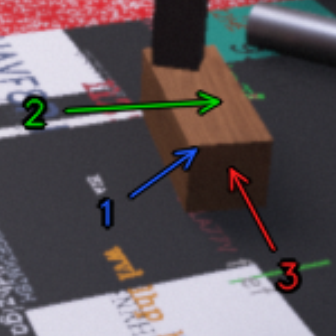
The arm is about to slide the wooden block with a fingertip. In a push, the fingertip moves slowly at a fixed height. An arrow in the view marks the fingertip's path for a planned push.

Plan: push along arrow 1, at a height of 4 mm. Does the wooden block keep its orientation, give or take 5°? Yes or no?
No
